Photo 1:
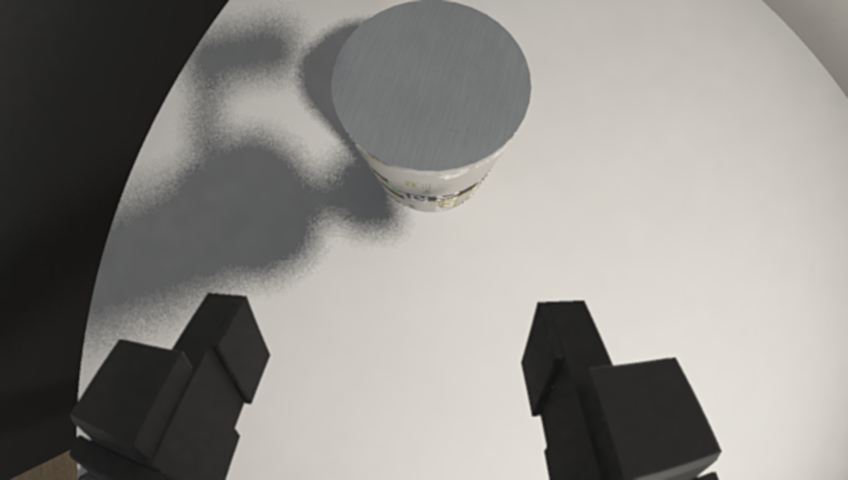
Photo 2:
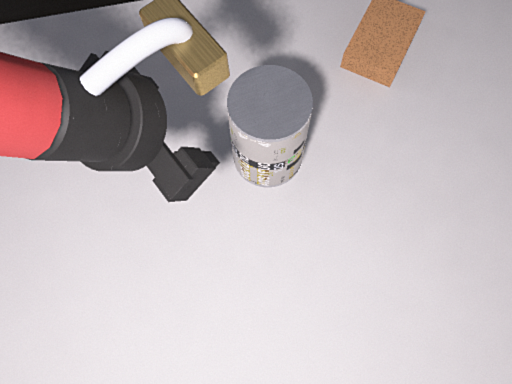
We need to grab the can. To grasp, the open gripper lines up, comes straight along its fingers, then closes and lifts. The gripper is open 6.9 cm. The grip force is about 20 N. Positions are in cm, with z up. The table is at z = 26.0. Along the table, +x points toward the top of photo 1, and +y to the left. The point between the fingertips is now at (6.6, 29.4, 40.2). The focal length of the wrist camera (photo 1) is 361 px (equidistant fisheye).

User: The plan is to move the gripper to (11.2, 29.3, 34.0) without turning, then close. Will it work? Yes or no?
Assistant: No
